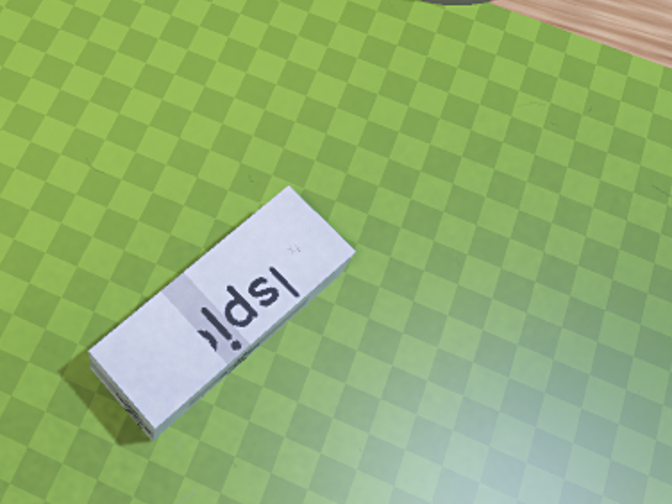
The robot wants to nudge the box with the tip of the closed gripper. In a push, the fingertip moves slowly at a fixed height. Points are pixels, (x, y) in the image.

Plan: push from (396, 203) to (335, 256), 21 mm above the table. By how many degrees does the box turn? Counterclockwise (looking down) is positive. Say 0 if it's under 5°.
0
